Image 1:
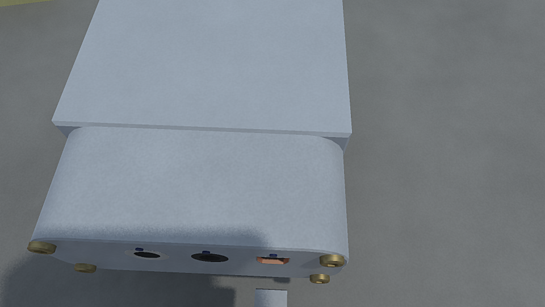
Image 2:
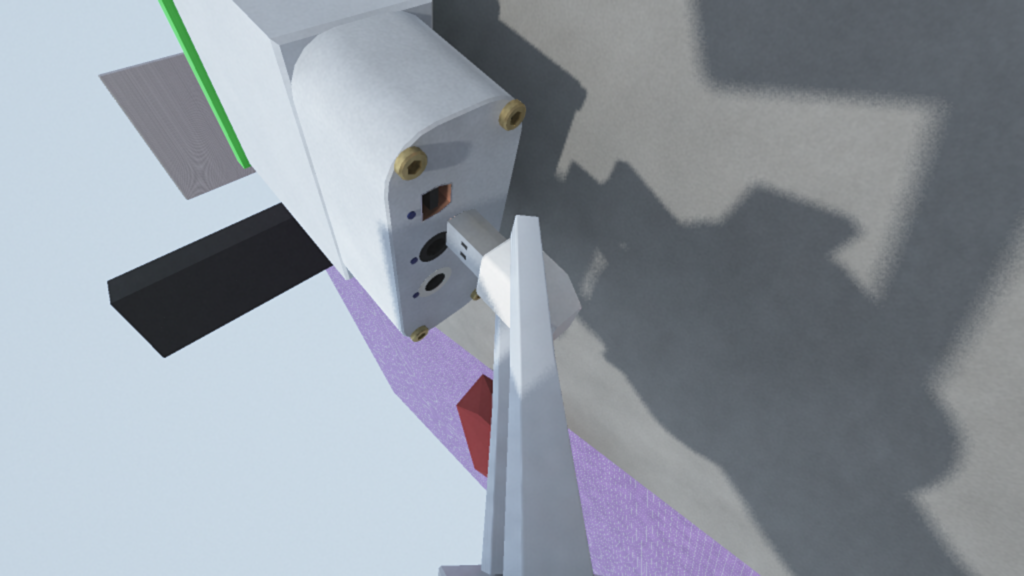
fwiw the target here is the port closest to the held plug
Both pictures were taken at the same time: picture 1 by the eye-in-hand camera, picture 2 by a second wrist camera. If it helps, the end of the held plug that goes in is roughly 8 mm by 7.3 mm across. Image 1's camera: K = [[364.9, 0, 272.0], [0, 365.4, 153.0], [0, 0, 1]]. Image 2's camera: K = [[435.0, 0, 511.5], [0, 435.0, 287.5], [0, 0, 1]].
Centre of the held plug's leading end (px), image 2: (459, 224)
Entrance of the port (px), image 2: (436, 200)
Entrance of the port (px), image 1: (272, 260)
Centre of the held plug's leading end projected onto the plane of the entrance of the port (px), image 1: (272, 260)
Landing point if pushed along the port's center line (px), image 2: (436, 201)
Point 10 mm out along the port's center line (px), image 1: (271, 300)

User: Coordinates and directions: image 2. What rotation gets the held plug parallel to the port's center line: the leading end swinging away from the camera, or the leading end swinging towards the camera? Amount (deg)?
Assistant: 0°
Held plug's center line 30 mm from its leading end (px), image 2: (560, 325)
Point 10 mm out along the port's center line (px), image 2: (466, 231)
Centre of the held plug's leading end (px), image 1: (271, 290)
